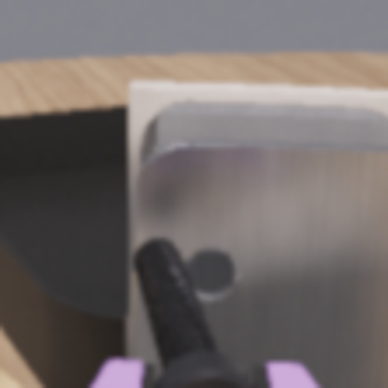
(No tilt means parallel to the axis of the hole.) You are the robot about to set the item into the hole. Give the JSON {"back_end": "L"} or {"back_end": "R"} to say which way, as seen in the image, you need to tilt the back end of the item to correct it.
{"back_end": "L"}
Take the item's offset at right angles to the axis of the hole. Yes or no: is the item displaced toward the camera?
Yes
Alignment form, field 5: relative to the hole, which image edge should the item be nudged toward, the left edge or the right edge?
Right edge
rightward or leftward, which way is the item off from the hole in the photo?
leftward
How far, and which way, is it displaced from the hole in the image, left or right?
9 mm left
